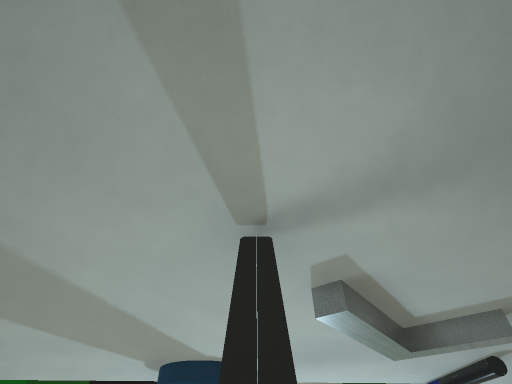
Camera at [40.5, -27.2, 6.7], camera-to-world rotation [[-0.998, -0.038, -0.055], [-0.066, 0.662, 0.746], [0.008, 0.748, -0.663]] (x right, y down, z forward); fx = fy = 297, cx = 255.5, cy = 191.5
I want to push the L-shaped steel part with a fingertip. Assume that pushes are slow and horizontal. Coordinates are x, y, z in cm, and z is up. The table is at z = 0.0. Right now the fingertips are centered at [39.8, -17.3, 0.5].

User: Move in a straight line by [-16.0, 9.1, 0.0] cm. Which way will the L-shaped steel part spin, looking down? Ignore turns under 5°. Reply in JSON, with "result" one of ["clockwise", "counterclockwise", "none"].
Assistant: {"result": "clockwise"}
